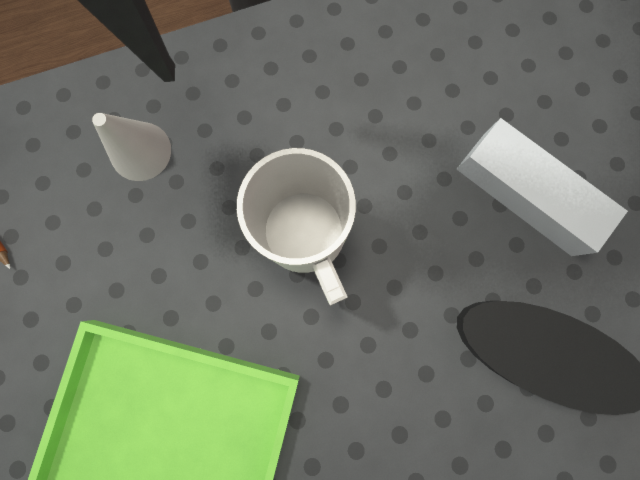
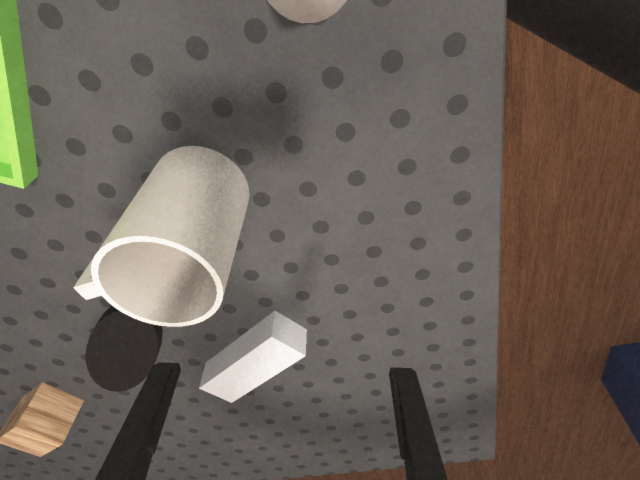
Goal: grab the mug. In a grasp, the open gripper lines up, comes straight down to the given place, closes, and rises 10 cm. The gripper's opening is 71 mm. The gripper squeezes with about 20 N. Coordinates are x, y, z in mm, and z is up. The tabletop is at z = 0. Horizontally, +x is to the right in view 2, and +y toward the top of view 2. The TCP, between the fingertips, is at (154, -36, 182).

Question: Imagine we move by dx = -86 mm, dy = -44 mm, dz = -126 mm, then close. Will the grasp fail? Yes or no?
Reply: Yes

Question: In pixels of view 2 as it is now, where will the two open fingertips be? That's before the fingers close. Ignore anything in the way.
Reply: (118, 233) and (227, 236)

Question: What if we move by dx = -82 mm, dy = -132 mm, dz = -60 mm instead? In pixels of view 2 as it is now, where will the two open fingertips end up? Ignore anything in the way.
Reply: (126, 399) and (233, 401)

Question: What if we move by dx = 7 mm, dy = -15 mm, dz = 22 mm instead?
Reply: (192, 451) and (413, 456)
